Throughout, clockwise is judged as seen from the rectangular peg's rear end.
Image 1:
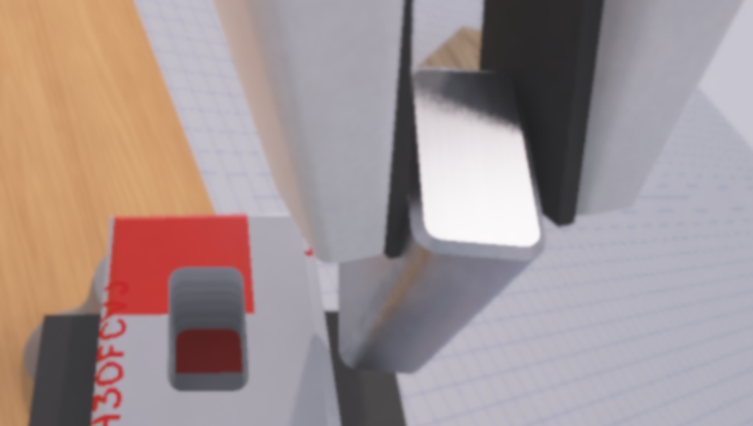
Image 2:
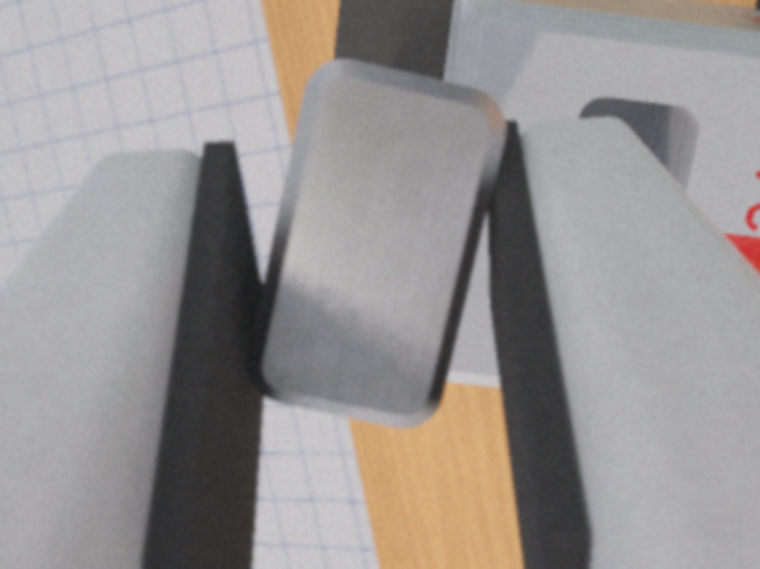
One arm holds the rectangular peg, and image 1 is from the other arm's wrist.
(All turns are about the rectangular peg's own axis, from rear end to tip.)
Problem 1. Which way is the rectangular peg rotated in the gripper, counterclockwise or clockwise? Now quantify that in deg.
Clockwise, 17 degrees

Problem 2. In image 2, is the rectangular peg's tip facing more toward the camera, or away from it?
Away

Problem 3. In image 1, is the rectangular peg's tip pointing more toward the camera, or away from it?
Away
